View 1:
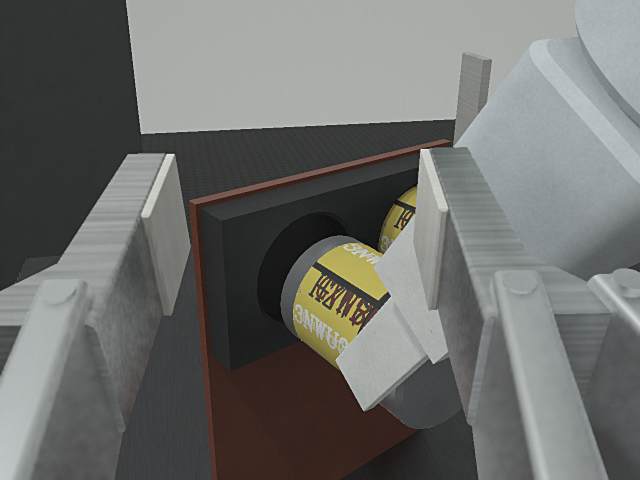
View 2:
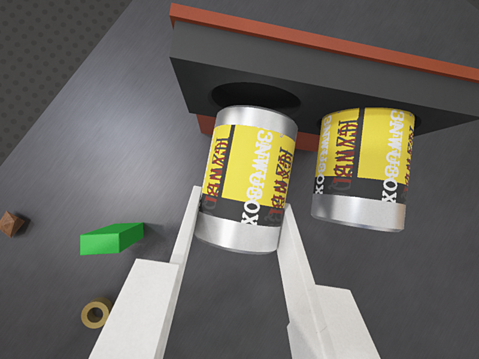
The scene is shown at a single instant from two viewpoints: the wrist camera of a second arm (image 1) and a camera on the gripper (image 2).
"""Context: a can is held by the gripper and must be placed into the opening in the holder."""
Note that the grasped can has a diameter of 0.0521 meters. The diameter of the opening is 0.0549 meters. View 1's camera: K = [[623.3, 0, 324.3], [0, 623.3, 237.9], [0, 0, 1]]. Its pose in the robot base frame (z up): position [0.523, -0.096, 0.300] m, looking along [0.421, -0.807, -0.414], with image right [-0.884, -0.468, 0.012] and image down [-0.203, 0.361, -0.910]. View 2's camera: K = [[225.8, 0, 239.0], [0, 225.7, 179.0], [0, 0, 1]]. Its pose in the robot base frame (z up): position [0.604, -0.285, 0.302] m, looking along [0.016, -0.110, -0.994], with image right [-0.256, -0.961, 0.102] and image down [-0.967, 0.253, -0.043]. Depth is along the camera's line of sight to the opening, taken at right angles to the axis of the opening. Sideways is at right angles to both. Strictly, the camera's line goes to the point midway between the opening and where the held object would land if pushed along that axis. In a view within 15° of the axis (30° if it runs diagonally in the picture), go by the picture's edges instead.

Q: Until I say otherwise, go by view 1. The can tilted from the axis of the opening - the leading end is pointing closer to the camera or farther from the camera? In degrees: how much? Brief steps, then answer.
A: Leading end at (325, 286)
50 mm back along its center line: (399, 336)
If it were straight, that would be at (403, 333)
The difference has a component of 2.5 px closer to the camera
At about 1.41 px/mm, that's 2.5 / 1.41 = 1.8 mm
Its rear end leans asin(1.8 / 50) = 2° that way, so its leading end points farther from the camera
So: Farther, 2°

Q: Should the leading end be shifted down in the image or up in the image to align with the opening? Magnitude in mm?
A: Up, 2.1 mm

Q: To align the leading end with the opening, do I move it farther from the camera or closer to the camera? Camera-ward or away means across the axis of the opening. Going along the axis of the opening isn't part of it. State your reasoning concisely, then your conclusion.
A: View 1: leading end at (325, 286), opening at (309, 272)
View 2: leading end at (257, 121), opening at (254, 106)
Let g be the gap along the axis, d the offset away from view 1's camera, and s the offset downward in view 1
s ≈ 2.1 mm
In view 1 it looks 9.7 mm out along the axis: 0.72 g + 0.7 d = 9.7
In view 2 it looks 2.9 mm across the axis (right is positive): 0.68 d - 0.74 s = 2.9
Solving: g = 7.1 mm, d = 6.5 mm
So: Closer
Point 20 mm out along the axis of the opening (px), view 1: (337, 288)
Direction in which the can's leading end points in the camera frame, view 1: [-0.59, -0.34, 0.73]
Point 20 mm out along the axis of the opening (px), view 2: (250, 137)
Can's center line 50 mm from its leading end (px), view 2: (242, 197)
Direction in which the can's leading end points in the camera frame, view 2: [0.19, -0.98, 0.06]
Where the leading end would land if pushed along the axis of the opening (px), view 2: (258, 110)
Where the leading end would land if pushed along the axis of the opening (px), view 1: (315, 281)
